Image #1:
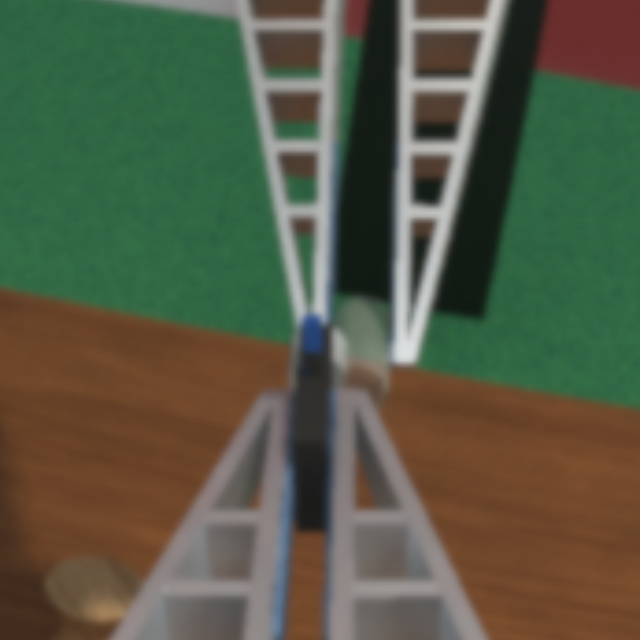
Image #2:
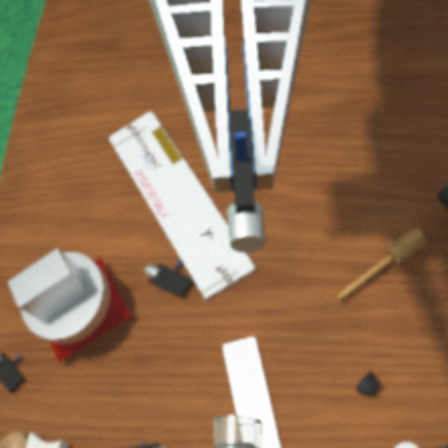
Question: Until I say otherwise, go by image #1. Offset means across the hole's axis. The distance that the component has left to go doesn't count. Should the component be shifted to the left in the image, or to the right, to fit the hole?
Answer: It should be shifted to the right.
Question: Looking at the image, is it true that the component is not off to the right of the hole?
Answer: Yes
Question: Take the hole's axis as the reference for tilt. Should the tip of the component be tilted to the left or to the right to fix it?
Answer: The tip should be tilted to the right.
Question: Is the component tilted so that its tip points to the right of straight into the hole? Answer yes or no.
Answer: no
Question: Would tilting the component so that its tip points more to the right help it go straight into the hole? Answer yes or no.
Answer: yes
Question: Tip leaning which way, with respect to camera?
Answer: Toward the camera.
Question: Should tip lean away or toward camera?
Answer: away
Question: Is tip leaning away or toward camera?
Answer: toward
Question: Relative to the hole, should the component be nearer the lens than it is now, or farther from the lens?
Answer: Farther
